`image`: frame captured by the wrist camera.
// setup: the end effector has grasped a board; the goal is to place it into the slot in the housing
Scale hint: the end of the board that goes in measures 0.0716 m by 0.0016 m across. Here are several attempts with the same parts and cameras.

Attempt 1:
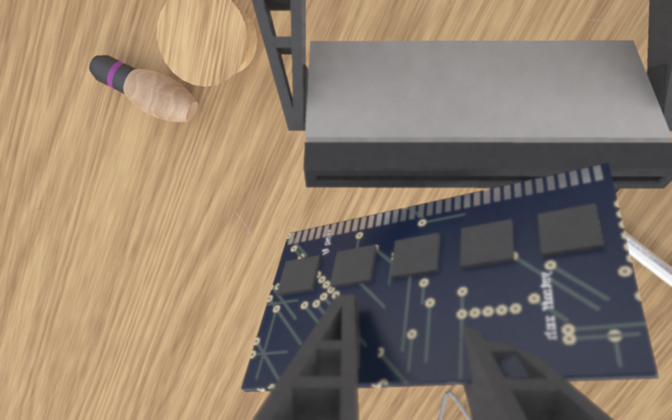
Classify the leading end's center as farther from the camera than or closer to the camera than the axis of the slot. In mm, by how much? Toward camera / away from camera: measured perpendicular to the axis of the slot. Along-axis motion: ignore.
farther, 1 mm

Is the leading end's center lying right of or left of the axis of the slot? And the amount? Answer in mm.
left, 14 mm

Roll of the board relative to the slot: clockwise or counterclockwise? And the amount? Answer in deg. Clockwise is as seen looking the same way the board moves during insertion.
counterclockwise, 30.2°

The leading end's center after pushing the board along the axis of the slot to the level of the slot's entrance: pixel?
[422, 191]

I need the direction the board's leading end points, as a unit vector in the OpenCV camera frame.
[0.18, -0.76, 0.63]

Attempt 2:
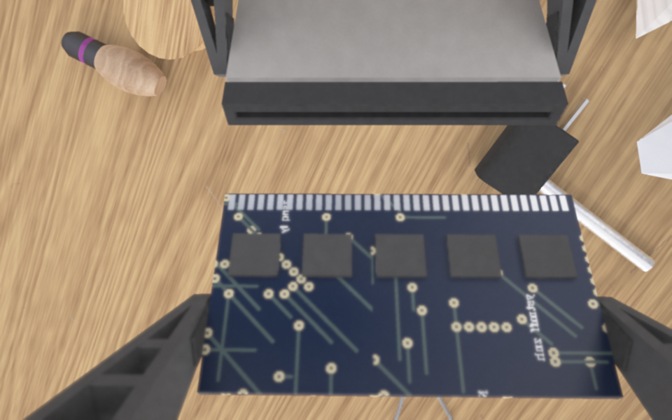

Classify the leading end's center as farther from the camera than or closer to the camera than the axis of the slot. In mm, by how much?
0 mm

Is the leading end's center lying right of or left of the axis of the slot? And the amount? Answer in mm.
0 mm

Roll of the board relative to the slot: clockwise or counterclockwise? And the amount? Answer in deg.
0.0°

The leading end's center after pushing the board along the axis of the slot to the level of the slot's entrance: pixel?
[392, 116]

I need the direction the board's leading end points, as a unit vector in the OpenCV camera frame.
[0.01, -0.87, 0.49]

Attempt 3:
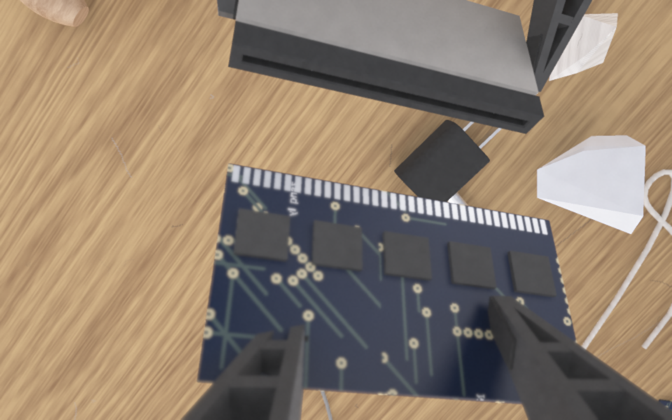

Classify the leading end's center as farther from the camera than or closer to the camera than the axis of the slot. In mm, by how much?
0 mm

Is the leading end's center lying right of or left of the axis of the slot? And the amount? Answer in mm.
0 mm

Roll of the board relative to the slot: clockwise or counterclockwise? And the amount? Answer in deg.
0.0°

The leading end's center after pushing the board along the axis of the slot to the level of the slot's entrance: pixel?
[395, 94]

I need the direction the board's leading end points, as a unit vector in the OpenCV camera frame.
[0.01, -0.87, 0.49]

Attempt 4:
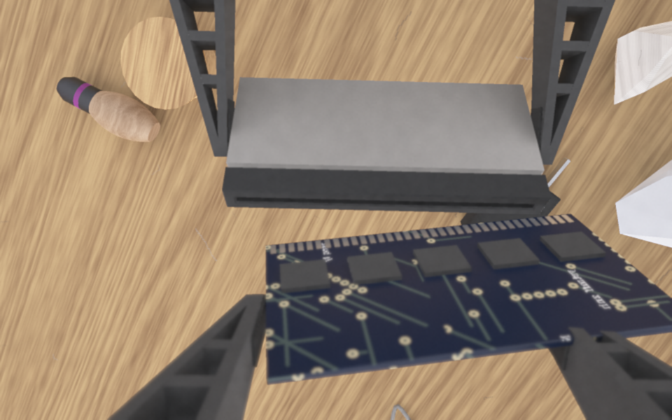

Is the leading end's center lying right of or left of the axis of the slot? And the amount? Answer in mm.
right, 8 mm

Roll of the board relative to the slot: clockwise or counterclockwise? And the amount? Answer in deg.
counterclockwise, 2.1°

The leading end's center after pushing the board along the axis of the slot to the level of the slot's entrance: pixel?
[419, 201]

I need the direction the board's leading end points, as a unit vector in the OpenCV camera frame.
[-0.13, -0.45, 0.89]

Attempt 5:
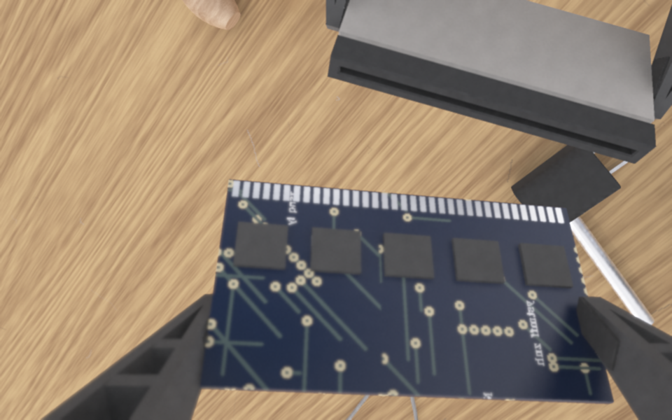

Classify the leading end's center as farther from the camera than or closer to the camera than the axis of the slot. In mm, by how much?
closer, 4 mm

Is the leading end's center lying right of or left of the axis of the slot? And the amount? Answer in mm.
left, 15 mm

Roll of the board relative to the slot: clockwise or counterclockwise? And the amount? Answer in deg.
clockwise, 0.6°

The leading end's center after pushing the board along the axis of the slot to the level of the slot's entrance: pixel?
[425, 93]

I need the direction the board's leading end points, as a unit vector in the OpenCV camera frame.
[0.01, -0.87, 0.49]

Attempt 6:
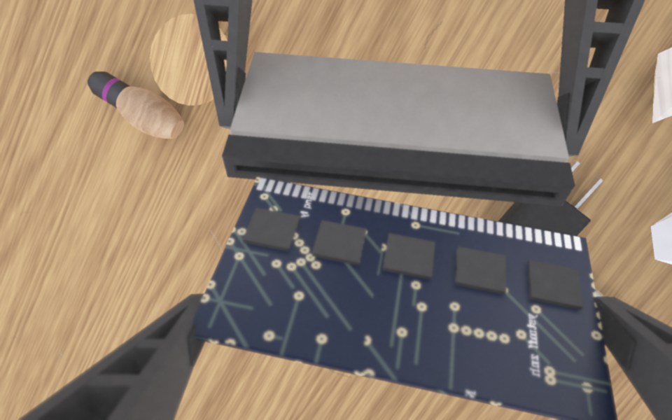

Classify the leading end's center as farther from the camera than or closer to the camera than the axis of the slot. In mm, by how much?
farther, 1 mm

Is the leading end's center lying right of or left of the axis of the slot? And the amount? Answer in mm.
right, 5 mm

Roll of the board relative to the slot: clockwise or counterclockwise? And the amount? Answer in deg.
clockwise, 1.5°

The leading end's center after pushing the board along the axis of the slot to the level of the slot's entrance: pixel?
[416, 185]

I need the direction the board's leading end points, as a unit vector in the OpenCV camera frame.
[0.20, -0.72, 0.66]

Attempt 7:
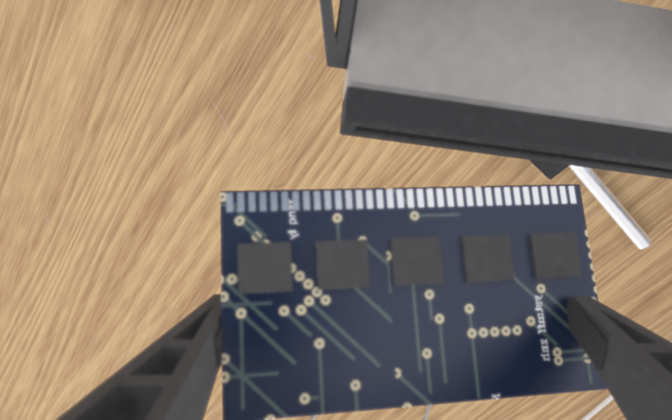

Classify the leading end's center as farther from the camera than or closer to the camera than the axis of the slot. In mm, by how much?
closer, 8 mm

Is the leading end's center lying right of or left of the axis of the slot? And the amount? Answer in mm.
left, 23 mm

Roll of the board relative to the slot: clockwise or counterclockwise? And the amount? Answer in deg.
clockwise, 0.8°

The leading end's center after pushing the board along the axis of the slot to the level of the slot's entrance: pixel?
[411, 139]

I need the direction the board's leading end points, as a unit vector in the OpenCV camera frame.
[-0.06, -0.98, 0.20]

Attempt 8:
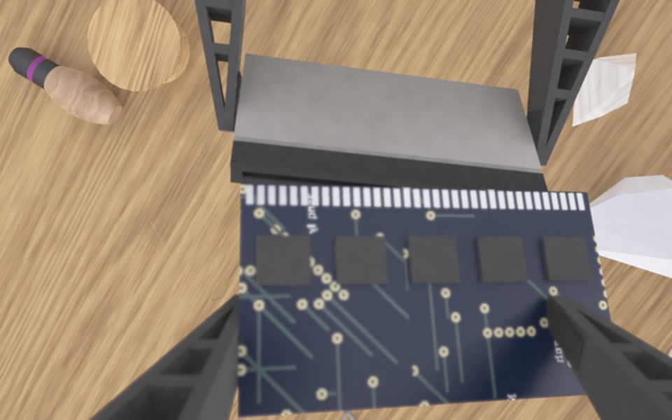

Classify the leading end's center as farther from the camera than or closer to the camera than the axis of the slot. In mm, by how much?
closer, 17 mm

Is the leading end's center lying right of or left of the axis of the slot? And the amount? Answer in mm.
right, 7 mm

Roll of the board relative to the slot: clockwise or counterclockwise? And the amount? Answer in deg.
clockwise, 1.0°

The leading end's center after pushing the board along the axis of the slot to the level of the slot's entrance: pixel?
[418, 140]

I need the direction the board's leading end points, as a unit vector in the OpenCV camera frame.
[-0.04, -0.96, 0.27]
